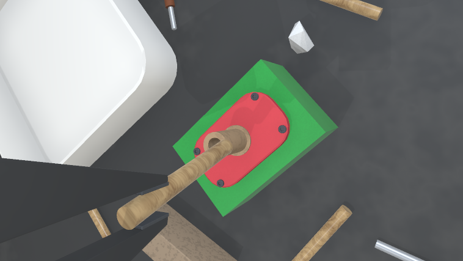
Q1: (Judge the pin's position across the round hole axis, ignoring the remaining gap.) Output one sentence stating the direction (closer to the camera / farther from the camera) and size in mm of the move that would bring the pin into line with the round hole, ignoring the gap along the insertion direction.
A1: Move it 7.1 mm farther from the camera.
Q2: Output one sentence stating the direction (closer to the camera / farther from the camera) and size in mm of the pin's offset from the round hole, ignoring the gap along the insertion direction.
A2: The pin is 7.1 mm closer to the camera.
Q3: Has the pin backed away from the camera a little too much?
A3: No
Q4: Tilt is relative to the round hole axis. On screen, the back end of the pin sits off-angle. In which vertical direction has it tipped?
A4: Down
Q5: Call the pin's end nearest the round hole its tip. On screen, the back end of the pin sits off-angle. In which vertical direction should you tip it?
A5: Up
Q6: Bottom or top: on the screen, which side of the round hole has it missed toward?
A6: bottom
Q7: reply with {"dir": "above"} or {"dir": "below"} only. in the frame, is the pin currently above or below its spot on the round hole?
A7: {"dir": "below"}
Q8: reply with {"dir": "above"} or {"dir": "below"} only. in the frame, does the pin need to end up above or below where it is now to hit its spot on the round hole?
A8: {"dir": "above"}
